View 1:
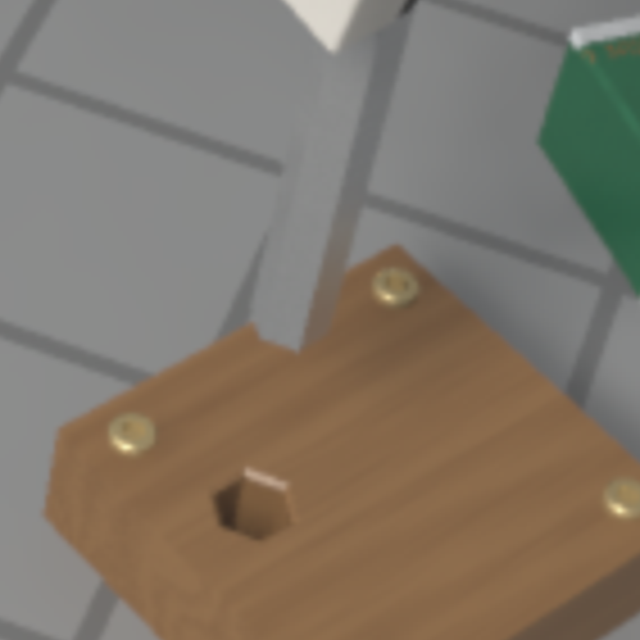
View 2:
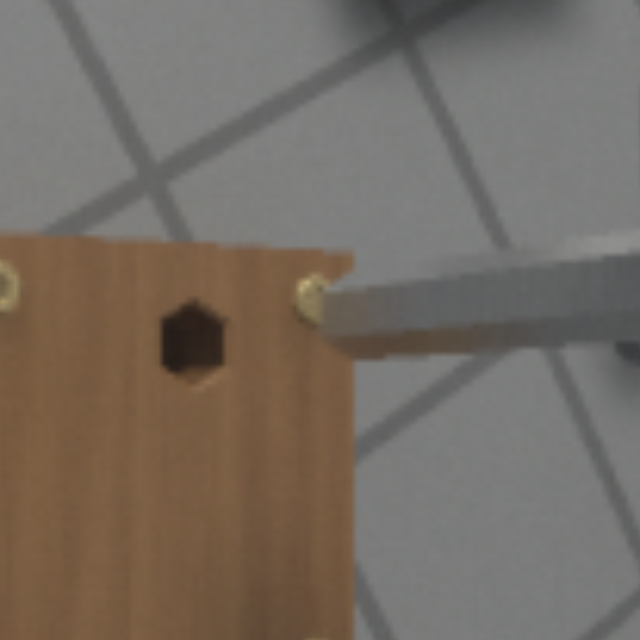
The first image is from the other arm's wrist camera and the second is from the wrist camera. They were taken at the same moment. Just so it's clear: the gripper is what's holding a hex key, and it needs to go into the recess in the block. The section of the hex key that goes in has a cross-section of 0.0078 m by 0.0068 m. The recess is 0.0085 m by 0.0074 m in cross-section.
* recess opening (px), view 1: [253, 504]
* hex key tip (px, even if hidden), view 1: [288, 324]
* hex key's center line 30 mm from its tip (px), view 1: [346, 93]
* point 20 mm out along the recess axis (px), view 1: [286, 376]
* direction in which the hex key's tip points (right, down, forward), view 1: [-0.12, 0.63, 0.77]
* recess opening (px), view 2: [195, 345]
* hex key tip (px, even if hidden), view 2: [348, 316]
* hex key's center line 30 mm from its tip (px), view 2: [568, 293]
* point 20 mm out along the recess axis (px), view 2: [298, 335]
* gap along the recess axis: 28.0 mm
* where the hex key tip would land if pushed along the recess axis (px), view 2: [198, 333]
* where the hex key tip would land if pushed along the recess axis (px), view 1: [242, 507]
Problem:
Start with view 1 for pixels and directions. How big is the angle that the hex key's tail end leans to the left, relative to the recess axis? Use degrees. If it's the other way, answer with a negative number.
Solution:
0.0
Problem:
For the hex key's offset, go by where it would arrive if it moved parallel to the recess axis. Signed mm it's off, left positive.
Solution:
1.0 mm
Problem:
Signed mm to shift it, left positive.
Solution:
-1.0 mm
